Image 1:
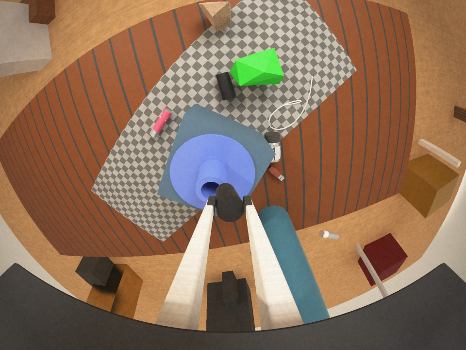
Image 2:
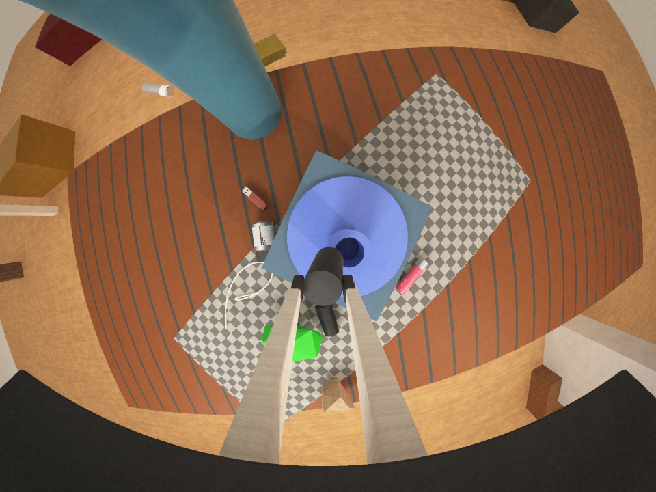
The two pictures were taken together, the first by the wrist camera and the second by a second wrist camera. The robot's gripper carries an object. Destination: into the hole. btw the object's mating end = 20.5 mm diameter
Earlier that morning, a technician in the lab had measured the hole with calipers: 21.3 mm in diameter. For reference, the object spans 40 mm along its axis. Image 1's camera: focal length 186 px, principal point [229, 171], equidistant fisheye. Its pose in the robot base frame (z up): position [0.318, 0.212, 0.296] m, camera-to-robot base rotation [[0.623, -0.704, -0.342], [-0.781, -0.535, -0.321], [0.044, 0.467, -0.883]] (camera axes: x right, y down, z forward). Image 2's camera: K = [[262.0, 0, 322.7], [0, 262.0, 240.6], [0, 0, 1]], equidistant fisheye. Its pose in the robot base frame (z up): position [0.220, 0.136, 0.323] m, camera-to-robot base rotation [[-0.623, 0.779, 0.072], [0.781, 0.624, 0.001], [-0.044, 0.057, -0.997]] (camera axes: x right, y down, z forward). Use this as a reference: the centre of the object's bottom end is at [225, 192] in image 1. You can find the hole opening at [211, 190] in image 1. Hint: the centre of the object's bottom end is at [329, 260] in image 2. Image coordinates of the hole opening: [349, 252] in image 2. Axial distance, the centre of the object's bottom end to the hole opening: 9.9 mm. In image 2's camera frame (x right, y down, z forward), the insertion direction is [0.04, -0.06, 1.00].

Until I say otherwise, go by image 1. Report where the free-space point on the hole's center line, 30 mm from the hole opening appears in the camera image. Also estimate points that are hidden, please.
[210, 209]

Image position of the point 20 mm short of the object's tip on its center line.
[227, 200]

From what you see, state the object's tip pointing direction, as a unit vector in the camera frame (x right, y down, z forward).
[-0.12, -0.22, 0.97]

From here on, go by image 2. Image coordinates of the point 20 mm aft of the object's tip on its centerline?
[326, 273]

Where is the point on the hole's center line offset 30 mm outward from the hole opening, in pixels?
[352, 257]

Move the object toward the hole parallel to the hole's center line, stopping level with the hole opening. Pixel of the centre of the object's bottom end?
[329, 258]

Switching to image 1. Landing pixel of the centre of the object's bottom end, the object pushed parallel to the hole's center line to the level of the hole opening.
[225, 186]

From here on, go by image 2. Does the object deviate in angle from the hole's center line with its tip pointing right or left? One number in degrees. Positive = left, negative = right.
-5

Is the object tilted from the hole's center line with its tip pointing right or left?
Right

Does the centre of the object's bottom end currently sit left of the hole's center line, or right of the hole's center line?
Left

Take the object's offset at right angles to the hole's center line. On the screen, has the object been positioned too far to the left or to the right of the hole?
It has been positioned too far to the left.

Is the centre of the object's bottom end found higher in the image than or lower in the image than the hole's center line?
Lower

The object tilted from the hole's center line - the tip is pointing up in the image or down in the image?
Up

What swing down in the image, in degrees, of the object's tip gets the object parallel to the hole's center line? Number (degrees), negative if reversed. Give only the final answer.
15
